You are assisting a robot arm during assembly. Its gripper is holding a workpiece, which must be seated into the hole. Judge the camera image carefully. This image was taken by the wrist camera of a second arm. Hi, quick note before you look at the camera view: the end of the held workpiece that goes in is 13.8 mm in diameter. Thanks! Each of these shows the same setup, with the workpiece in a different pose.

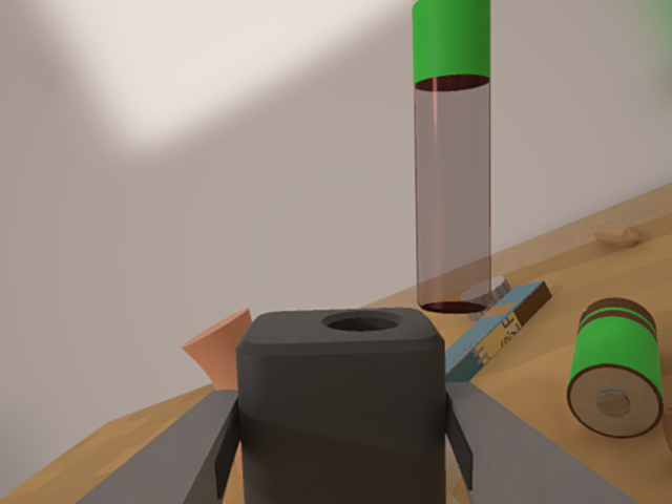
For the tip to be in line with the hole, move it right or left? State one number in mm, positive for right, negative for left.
-18
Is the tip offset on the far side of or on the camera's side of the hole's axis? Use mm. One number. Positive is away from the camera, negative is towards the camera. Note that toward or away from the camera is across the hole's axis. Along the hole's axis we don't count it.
-3
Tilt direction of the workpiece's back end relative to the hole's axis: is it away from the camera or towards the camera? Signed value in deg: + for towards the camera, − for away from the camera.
-1.6
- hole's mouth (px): (362, 320)

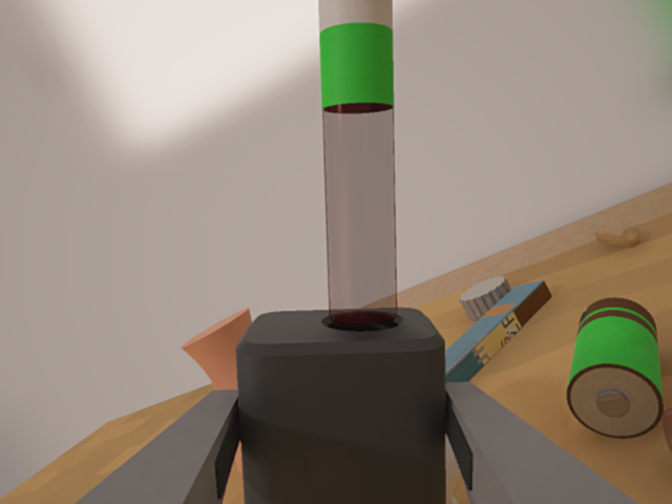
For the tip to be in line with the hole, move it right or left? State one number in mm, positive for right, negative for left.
0
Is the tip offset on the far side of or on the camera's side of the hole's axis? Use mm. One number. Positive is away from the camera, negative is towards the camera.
0
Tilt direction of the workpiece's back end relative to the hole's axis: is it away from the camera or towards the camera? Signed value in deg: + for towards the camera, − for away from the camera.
0.0
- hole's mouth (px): (362, 320)

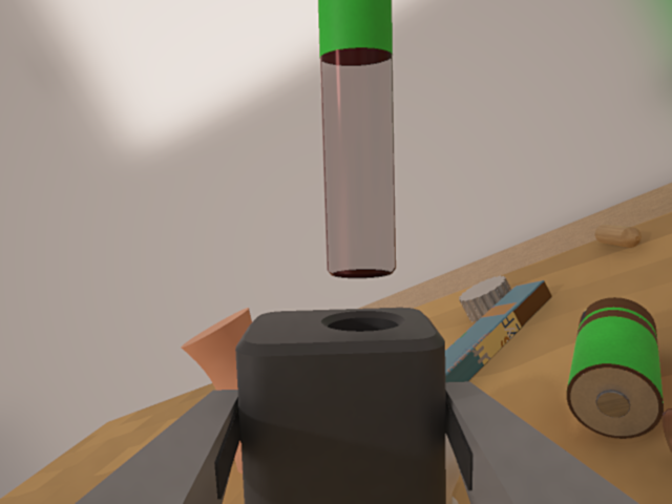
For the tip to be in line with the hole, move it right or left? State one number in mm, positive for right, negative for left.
0
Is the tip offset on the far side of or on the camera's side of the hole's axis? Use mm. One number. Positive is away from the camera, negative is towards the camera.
0
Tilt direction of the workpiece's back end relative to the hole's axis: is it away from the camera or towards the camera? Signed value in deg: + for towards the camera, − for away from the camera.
0.0
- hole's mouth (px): (362, 320)

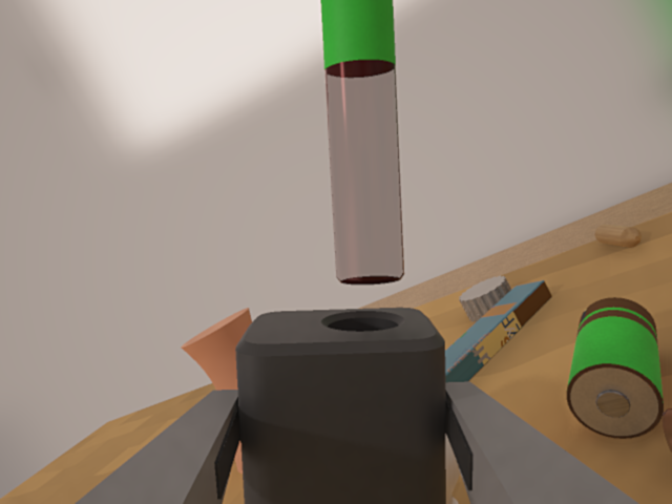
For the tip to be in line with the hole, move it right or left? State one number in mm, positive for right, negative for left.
-2
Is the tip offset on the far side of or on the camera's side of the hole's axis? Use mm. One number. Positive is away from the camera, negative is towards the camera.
1
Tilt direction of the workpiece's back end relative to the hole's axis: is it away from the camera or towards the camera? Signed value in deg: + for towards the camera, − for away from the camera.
-1.3
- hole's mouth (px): (362, 320)

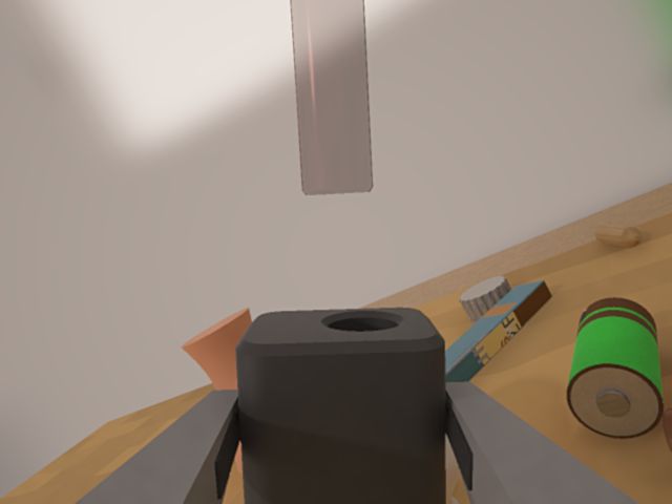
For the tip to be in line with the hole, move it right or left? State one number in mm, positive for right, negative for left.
4
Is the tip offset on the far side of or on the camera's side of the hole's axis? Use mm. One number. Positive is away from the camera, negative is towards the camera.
-1
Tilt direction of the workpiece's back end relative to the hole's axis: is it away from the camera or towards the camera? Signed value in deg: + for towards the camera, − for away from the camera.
-0.2
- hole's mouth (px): (362, 320)

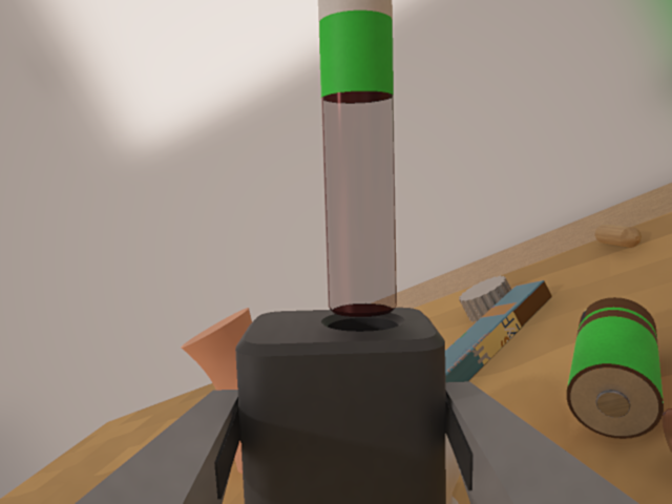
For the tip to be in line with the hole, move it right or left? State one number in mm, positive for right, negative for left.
0
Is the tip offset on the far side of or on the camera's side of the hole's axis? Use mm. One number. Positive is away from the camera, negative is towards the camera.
0
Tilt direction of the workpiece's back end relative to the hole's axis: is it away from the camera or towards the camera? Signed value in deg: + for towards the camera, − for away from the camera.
0.0
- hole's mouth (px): (362, 320)

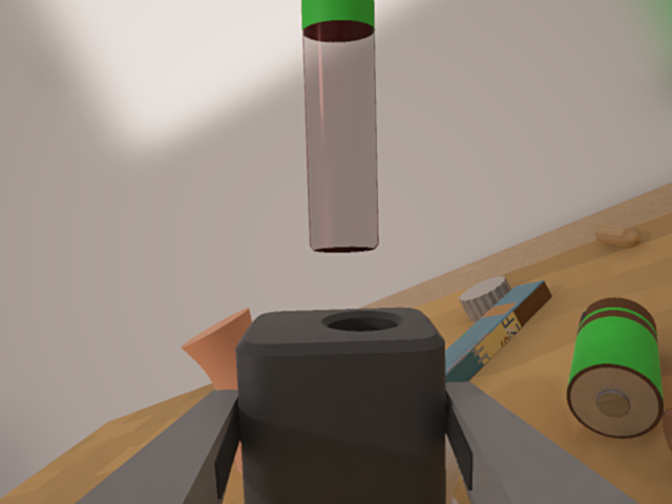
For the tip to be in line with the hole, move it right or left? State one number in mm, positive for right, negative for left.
3
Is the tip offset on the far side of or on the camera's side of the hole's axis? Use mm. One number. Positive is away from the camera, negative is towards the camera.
0
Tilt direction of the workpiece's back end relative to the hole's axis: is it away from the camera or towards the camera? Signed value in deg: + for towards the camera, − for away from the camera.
-0.5
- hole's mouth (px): (362, 320)

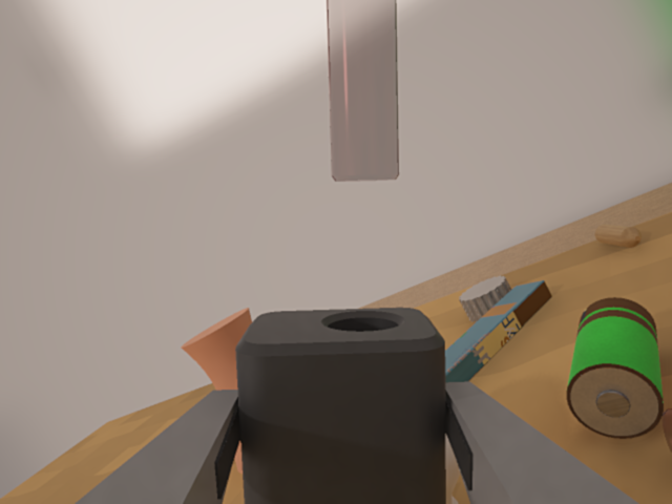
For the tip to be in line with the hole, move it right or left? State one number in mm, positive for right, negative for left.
-1
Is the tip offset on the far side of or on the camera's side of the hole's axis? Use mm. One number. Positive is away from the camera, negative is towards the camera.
5
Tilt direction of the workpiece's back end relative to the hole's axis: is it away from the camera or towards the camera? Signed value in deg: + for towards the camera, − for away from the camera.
0.0
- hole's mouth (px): (362, 320)
